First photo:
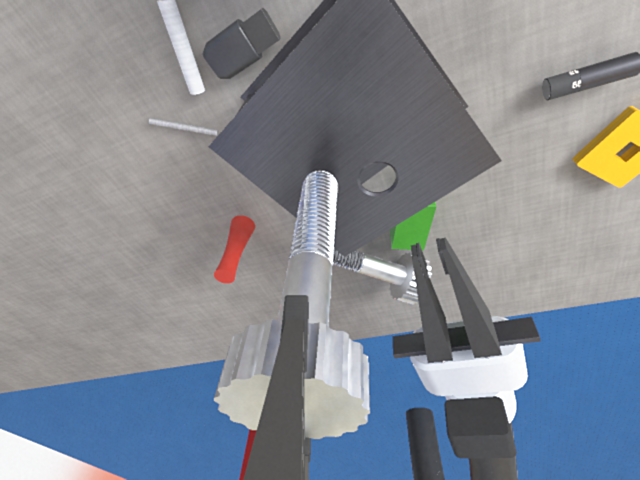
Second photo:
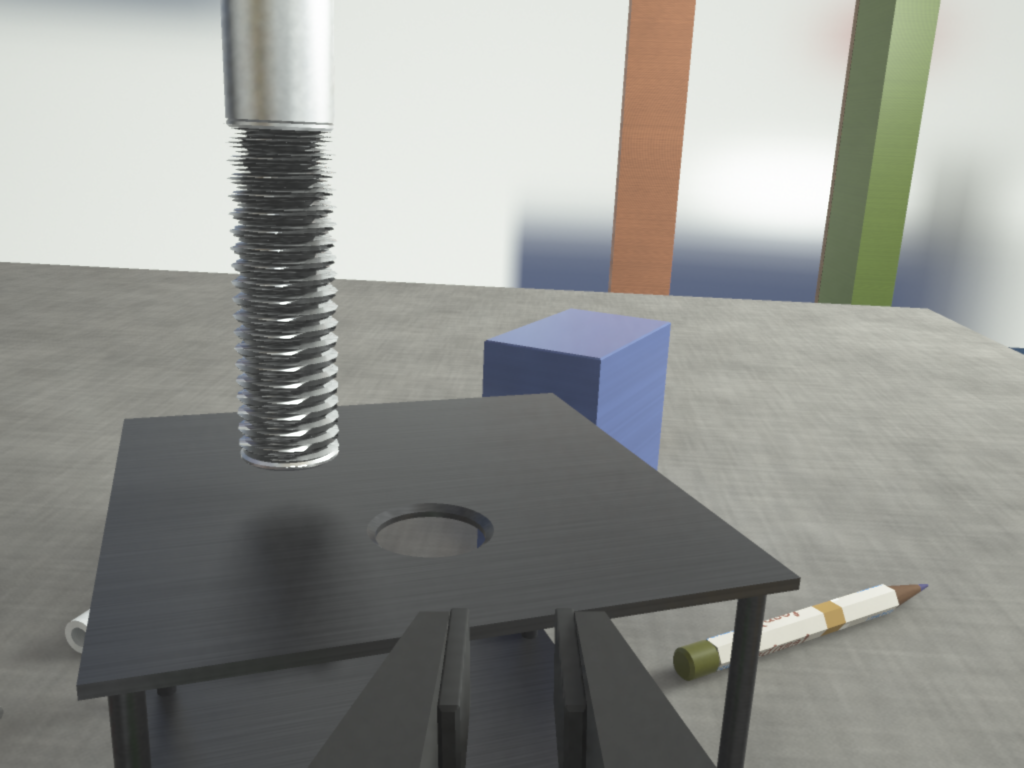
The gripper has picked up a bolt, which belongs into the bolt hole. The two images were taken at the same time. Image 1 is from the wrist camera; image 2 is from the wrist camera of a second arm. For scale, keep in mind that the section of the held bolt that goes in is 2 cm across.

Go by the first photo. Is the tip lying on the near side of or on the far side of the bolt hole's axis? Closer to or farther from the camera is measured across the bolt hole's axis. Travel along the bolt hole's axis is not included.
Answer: Near side
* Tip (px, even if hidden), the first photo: (320, 184)
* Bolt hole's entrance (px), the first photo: (377, 179)
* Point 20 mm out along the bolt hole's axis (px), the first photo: (379, 199)
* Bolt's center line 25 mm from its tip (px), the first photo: (317, 211)
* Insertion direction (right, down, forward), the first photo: [0.07, -0.67, 0.73]
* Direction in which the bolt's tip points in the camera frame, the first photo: [0.07, -0.67, 0.73]
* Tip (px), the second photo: (290, 454)
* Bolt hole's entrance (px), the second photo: (430, 528)
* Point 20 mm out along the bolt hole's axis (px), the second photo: (432, 428)
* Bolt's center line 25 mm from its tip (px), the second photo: (286, 334)
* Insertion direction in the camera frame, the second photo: [-0.04, 0.96, 0.28]
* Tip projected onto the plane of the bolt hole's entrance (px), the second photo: (291, 493)
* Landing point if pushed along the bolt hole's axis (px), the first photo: (321, 176)

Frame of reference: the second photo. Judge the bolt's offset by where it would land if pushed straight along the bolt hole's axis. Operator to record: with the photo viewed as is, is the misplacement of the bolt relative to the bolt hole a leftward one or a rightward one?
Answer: Leftward
